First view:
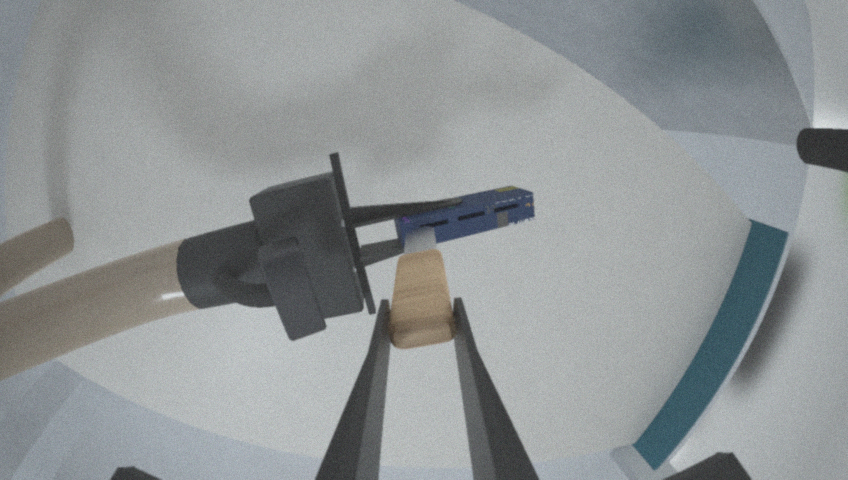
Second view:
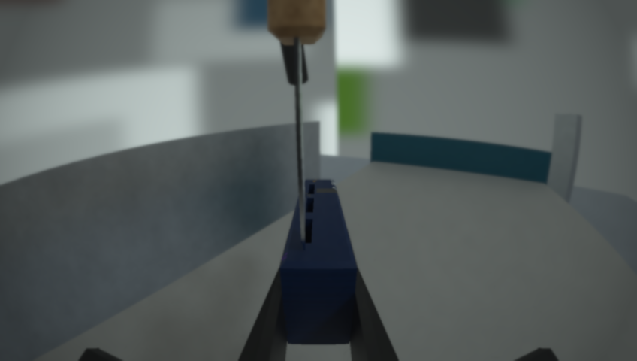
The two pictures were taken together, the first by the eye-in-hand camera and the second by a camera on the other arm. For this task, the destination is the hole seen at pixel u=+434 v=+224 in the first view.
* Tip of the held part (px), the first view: x=419, y=227
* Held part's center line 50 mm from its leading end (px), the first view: x=420, y=255
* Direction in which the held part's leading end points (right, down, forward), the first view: [-0.02, -0.33, 0.94]
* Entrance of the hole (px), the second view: x=307, y=229
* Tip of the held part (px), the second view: x=304, y=239
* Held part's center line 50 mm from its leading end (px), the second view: x=298, y=71
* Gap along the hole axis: 2 mm
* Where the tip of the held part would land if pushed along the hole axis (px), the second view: x=304, y=243
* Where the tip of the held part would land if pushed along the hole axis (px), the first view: x=419, y=227

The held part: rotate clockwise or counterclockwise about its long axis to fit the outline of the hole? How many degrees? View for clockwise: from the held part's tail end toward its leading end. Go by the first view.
Clockwise, 2 degrees

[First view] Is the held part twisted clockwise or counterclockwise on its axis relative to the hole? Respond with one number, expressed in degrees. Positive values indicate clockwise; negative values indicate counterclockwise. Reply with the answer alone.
-2

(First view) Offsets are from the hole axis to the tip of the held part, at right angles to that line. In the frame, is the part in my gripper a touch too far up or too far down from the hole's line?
down

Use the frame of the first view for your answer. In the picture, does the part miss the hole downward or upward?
It misses downward in the picture.

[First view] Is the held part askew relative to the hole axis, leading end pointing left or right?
Right

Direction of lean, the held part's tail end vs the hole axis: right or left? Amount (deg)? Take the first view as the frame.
Left, 13 degrees

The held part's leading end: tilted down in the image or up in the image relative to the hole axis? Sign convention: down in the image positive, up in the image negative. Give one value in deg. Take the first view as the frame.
-2

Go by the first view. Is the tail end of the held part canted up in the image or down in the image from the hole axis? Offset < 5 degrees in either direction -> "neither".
neither

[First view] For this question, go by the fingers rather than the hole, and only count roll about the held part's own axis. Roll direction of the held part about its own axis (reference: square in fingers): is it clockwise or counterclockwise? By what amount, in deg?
Counterclockwise, 11 degrees

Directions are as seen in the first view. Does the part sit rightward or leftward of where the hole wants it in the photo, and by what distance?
Leftward, 10 mm

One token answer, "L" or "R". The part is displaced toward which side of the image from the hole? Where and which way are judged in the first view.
L

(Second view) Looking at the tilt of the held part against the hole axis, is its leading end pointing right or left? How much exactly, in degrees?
Right, 1 degree

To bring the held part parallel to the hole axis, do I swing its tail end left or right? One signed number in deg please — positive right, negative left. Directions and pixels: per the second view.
1
